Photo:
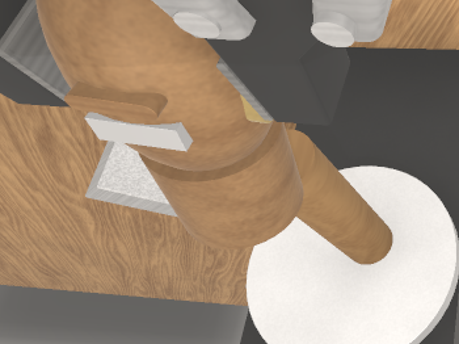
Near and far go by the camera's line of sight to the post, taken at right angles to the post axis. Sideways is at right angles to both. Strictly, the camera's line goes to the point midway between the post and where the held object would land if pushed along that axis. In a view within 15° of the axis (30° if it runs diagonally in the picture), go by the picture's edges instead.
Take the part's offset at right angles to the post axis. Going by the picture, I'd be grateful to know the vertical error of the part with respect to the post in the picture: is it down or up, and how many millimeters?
Down, 11.2 mm
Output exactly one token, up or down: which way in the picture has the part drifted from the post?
down
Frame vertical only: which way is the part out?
Toward the bottom
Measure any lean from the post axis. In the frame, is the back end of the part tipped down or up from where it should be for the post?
up
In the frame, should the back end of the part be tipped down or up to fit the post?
down
